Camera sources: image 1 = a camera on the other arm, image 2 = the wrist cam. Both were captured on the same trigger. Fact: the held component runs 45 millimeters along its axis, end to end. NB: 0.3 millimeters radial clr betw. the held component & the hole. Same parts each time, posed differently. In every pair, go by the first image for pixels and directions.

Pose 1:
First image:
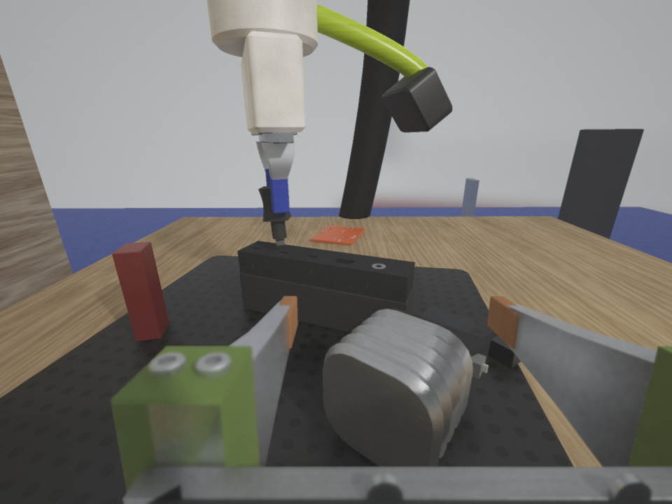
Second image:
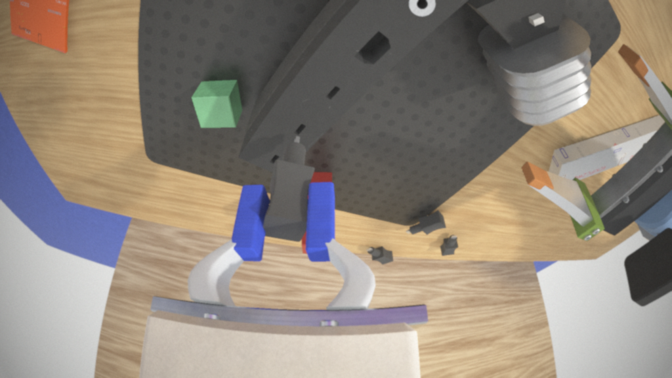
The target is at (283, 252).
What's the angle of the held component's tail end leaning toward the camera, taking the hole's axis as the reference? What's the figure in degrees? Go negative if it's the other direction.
-1
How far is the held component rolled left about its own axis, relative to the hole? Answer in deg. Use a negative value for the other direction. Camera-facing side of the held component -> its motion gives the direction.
-19
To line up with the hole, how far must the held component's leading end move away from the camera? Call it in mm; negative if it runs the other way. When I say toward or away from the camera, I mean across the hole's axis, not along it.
-1
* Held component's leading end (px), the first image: (280, 244)

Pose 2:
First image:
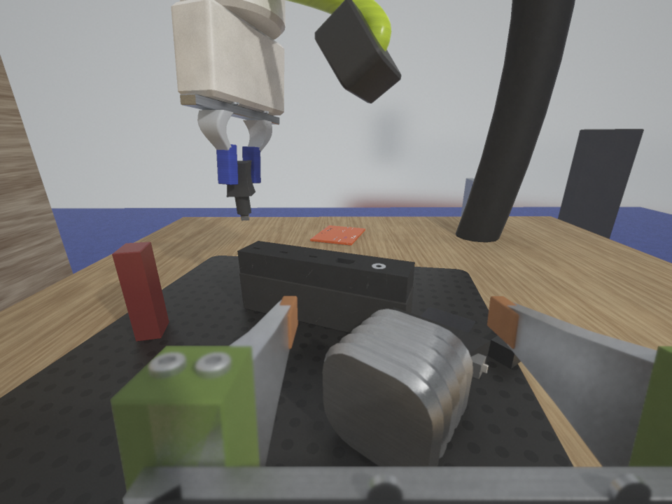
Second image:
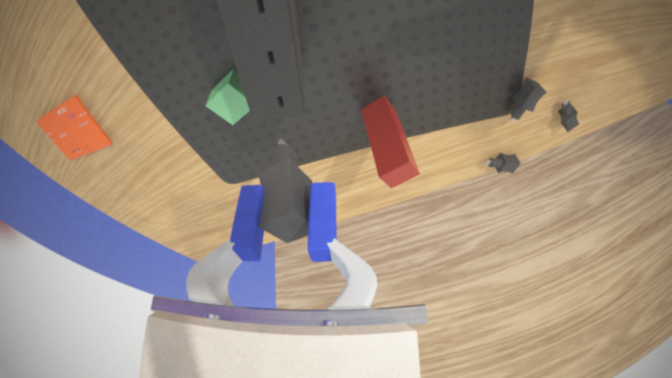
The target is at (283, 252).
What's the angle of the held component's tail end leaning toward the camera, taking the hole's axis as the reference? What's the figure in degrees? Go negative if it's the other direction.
3
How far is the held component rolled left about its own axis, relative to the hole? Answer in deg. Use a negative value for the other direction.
-23
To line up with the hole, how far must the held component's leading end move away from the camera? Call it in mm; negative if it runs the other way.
-19
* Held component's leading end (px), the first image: (245, 220)

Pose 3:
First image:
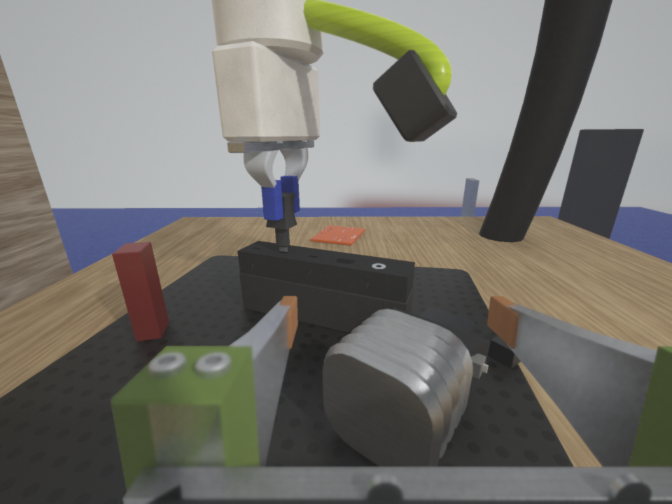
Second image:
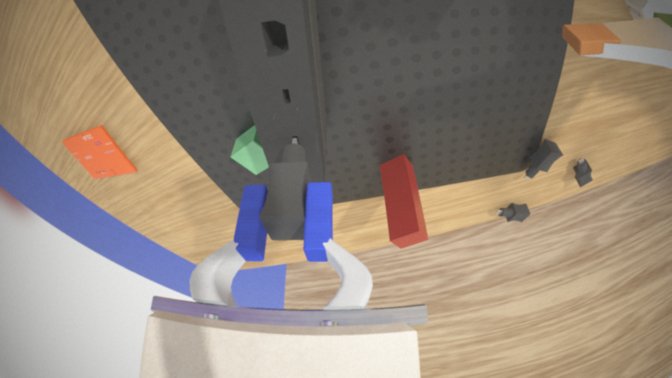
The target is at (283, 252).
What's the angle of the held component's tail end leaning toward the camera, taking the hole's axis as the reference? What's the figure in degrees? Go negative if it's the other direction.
0
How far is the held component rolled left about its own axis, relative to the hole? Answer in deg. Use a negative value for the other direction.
0
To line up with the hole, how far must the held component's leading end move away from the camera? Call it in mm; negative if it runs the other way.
0
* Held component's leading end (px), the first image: (283, 251)

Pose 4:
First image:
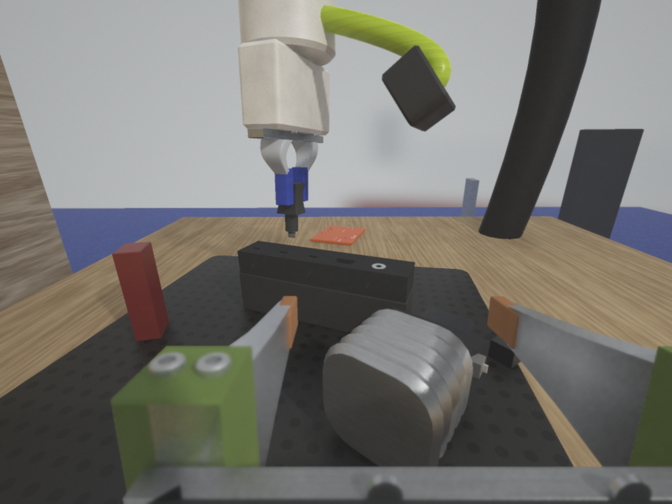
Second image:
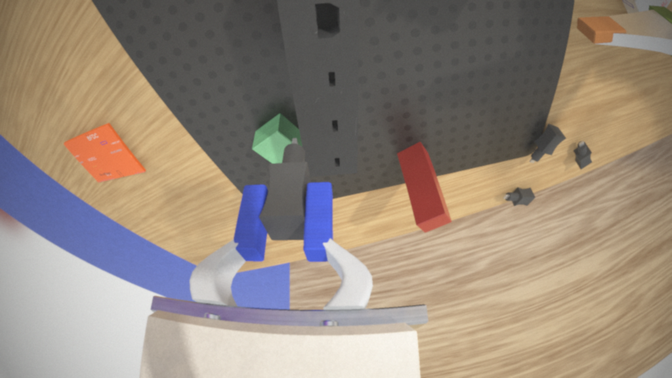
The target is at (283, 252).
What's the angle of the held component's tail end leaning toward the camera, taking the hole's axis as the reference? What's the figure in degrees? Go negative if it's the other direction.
-3
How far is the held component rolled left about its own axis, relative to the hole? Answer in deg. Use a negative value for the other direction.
0
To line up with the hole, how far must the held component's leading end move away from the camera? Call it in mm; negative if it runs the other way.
-18
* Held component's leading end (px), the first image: (292, 237)

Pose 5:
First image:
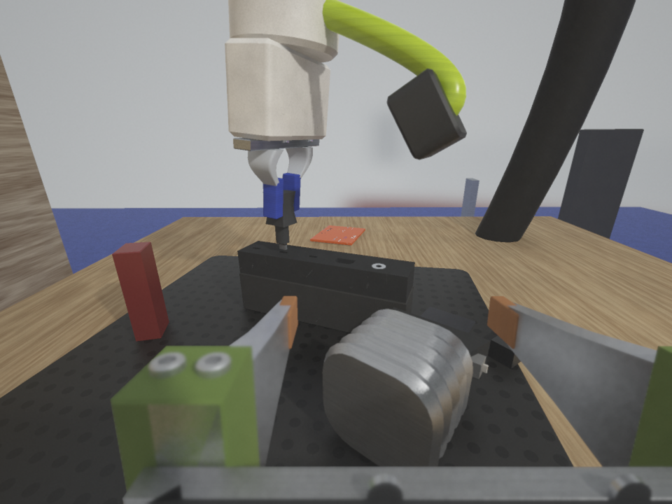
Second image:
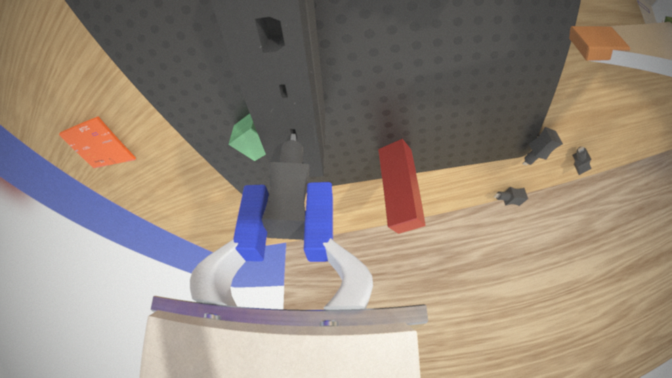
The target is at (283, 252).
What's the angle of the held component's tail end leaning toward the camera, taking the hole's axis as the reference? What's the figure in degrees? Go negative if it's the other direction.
0
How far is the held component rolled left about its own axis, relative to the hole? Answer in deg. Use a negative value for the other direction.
10
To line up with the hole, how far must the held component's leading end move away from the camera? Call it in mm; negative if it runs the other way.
0
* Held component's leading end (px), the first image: (283, 249)

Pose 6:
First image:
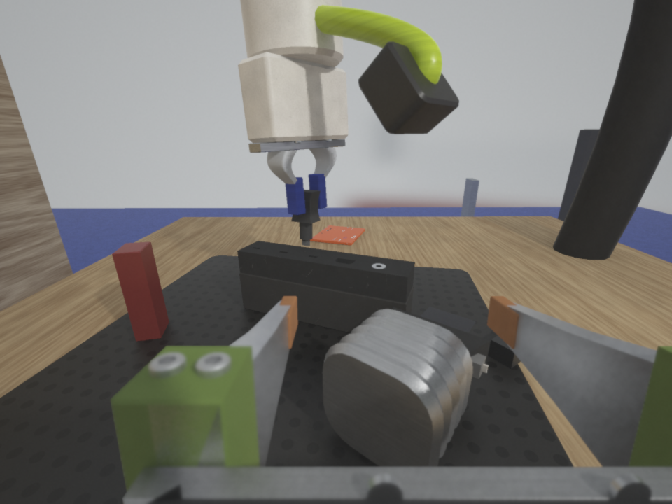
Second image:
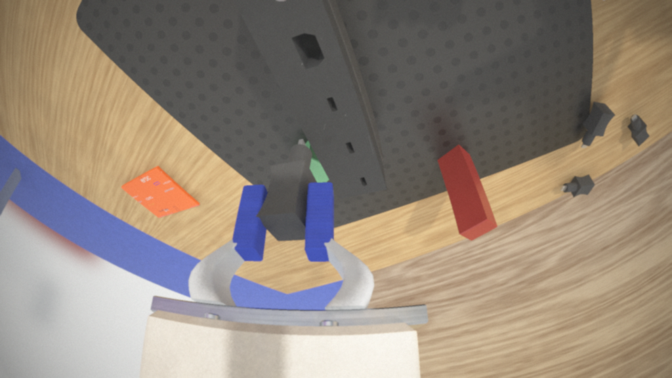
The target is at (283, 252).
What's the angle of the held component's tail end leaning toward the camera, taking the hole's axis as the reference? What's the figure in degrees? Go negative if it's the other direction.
-3
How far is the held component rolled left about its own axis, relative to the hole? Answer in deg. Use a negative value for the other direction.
2
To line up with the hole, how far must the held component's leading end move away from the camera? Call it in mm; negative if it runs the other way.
-12
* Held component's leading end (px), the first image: (306, 245)
